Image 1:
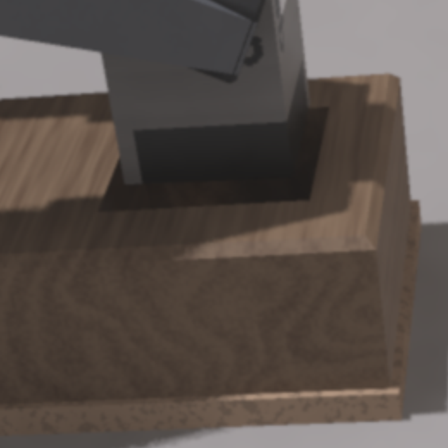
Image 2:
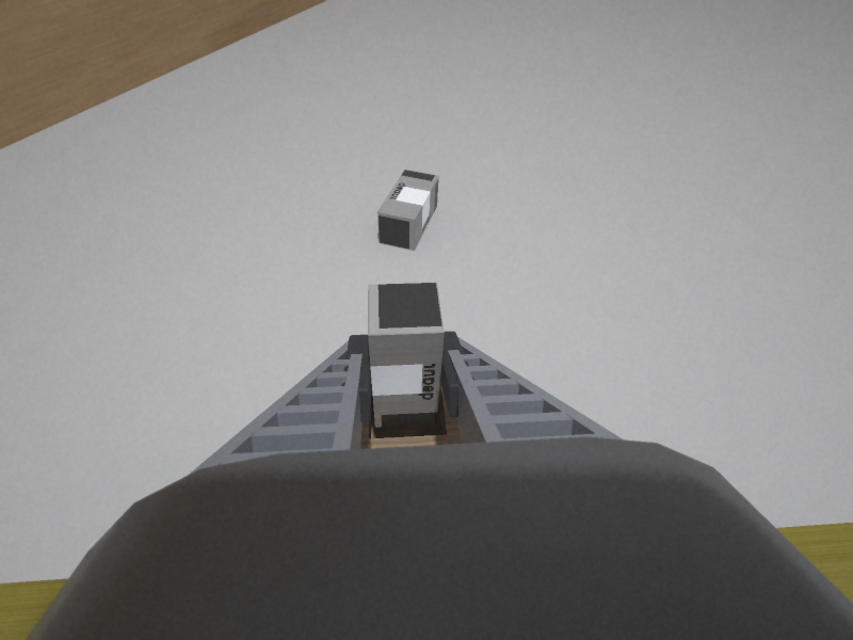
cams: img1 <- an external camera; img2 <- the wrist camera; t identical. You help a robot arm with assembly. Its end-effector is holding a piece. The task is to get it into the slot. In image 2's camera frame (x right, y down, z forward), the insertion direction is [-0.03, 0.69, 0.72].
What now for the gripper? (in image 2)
It's lined up and straight, so guide it straight in.
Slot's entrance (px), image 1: (217, 157)
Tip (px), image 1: (220, 144)
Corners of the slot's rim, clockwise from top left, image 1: (134, 119), (329, 106), (309, 200), (96, 212)
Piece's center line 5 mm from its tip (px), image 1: (214, 104)
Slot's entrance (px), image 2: (406, 404)
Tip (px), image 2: (404, 400)
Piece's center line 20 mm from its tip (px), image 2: (404, 361)
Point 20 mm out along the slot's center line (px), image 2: (406, 365)
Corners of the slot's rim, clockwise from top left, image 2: (369, 376), (439, 373), (447, 434), (369, 438)
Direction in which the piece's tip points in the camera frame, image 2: [-0.03, 0.70, 0.72]
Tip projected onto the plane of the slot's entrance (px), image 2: (404, 403)
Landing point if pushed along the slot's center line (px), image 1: (222, 155)
